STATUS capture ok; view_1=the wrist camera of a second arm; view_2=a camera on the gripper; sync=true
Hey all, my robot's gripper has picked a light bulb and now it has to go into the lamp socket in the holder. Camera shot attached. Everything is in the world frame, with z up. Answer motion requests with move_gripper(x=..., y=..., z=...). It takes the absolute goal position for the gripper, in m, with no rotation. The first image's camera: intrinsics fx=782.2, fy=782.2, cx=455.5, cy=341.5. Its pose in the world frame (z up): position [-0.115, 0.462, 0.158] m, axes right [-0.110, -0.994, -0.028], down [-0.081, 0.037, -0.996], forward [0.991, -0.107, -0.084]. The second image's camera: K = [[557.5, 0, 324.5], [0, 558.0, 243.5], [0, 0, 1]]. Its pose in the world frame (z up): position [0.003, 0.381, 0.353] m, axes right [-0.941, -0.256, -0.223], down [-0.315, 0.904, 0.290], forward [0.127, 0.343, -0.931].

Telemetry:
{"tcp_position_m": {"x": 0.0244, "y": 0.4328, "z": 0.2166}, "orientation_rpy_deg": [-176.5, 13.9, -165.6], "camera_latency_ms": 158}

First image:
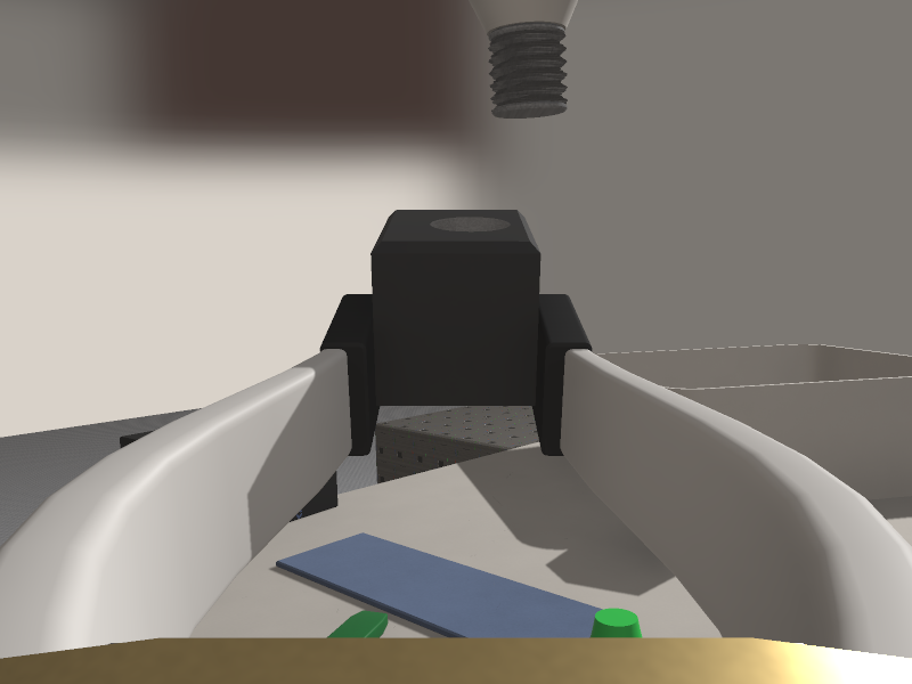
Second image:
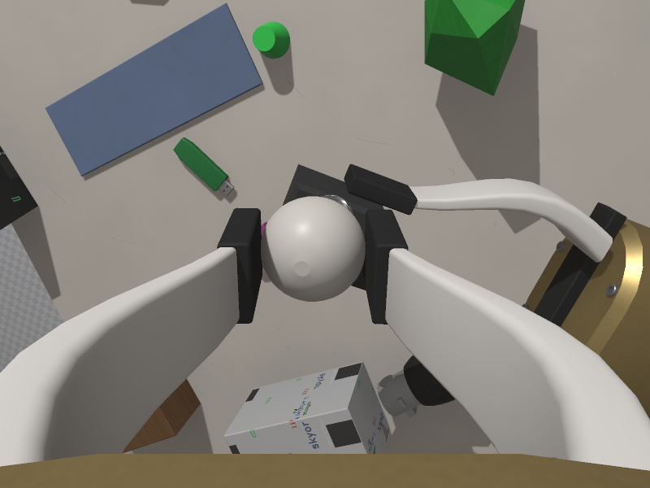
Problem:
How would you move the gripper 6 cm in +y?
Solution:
move_gripper(x=0.0244, y=0.4928, z=0.2166)
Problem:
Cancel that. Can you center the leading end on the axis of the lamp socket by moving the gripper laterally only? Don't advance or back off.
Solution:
move_gripper(x=0.0216, y=0.4438, z=0.2159)
